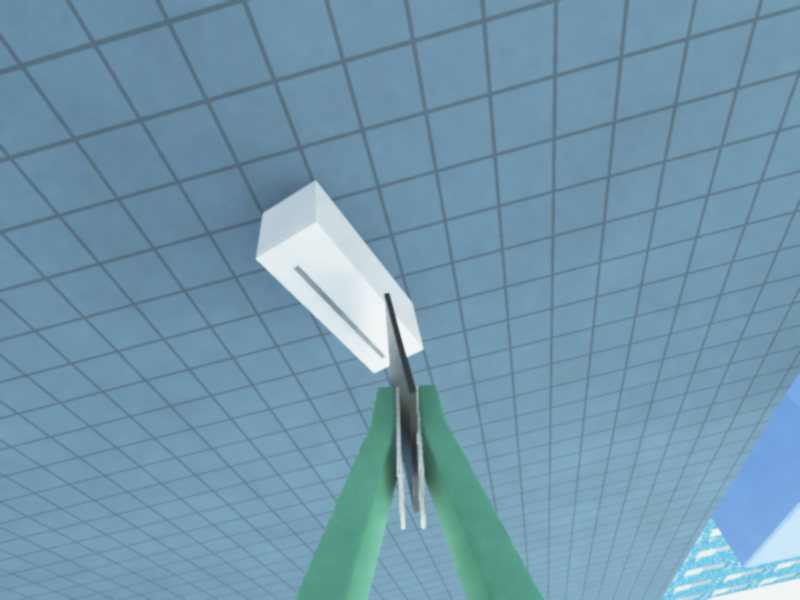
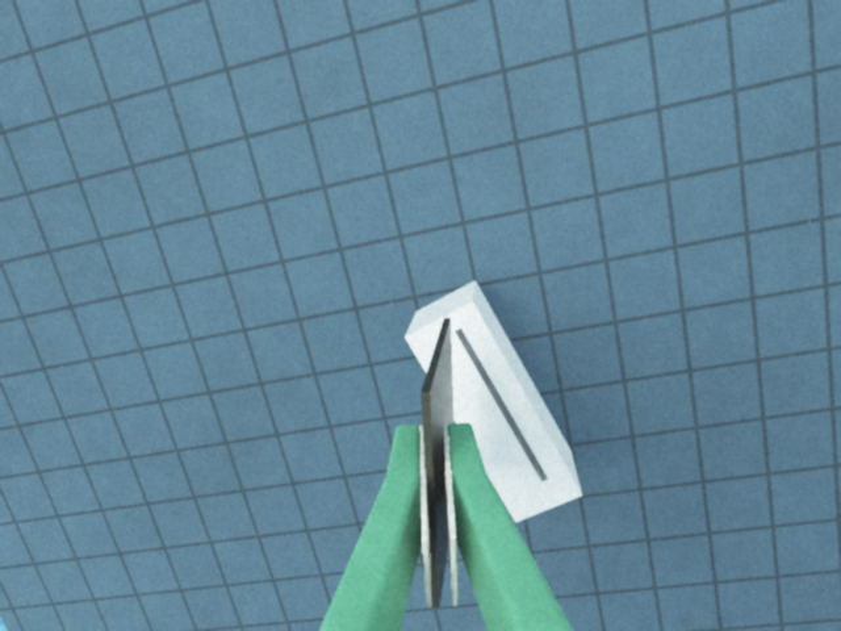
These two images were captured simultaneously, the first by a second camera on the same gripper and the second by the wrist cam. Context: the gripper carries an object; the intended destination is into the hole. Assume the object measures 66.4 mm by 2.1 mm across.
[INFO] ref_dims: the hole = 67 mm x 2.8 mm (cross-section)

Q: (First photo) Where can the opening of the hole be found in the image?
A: (344, 317)
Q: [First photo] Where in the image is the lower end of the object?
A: (391, 357)
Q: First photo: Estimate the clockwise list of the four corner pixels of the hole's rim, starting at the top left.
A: (292, 268), (298, 265), (386, 356), (381, 359)
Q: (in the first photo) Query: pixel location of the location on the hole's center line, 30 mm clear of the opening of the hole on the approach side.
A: (348, 371)
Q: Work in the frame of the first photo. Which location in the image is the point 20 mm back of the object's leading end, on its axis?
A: (399, 393)
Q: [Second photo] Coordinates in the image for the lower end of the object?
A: (450, 410)
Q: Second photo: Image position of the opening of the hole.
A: (502, 407)
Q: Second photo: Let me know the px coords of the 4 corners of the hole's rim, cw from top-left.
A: (454, 331), (461, 327), (548, 478), (541, 481)
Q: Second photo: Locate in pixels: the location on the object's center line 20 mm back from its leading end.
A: (443, 444)
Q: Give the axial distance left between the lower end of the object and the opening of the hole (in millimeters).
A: 19
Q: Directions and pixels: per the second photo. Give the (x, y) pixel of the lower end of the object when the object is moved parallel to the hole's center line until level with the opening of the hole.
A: (454, 387)
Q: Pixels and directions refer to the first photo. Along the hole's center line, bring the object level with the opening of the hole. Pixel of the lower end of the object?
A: (385, 324)
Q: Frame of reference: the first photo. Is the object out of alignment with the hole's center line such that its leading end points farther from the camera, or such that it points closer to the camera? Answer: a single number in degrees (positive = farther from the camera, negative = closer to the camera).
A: 4
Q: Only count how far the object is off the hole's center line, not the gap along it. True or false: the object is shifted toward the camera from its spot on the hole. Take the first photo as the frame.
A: False
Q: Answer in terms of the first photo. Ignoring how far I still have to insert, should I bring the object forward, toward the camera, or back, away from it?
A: I should bring it forward.
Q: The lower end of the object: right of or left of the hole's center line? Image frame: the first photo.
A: Right
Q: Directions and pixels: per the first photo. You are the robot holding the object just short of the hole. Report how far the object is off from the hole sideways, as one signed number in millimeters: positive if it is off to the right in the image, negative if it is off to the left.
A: +17 mm
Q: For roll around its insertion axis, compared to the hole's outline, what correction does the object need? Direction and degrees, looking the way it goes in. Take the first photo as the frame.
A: Counterclockwise 28°
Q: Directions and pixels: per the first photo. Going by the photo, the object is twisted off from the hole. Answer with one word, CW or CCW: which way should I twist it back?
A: CCW
